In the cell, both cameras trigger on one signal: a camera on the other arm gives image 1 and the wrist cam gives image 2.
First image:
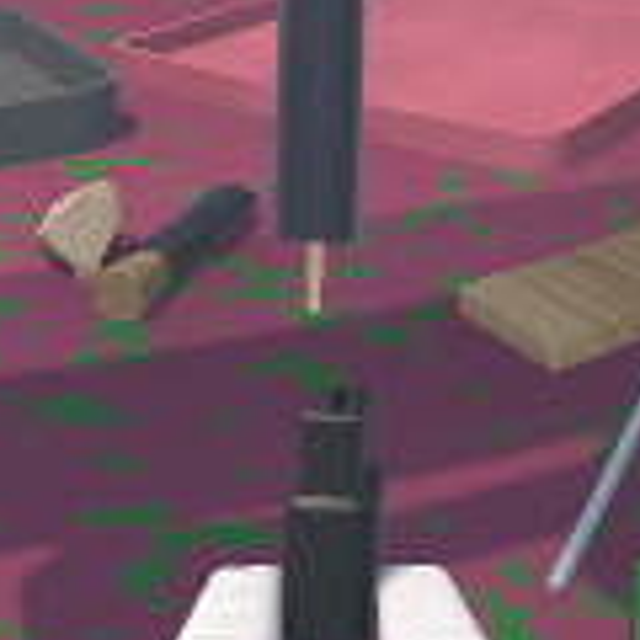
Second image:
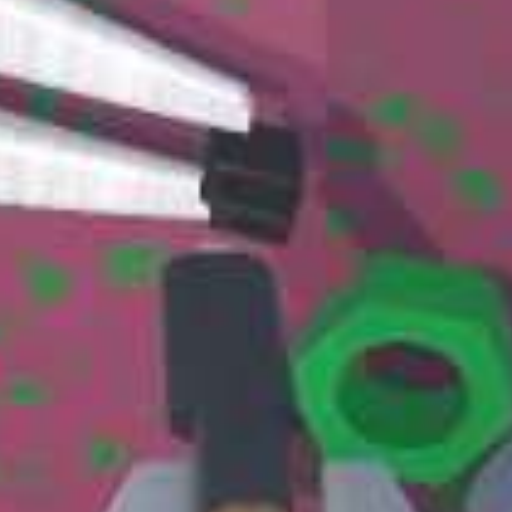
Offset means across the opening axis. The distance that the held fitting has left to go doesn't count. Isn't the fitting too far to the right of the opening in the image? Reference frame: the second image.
No
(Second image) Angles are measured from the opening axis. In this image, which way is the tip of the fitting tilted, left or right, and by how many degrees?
Left, 5 degrees
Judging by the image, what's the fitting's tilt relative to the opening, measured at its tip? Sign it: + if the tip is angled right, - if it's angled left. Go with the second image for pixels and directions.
-5°
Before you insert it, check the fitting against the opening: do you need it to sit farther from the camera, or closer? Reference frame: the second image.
Farther
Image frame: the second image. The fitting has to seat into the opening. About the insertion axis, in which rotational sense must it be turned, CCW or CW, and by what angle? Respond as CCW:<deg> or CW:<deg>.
CW:13
